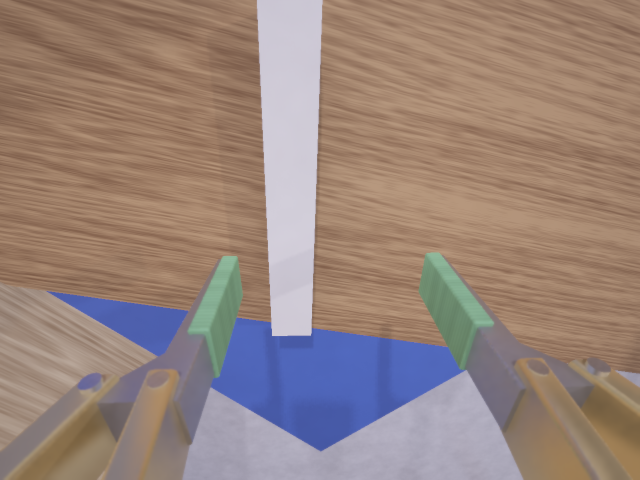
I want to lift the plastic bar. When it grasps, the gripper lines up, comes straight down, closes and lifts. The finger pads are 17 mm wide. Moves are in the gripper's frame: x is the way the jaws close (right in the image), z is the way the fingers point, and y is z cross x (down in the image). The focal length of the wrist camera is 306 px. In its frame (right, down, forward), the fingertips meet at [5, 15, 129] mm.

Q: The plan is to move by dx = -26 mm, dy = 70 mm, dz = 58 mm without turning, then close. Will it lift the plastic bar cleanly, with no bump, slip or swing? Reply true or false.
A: true

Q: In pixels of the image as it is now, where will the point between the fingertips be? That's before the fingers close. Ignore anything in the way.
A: [286, 313]

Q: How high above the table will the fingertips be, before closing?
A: 11 mm
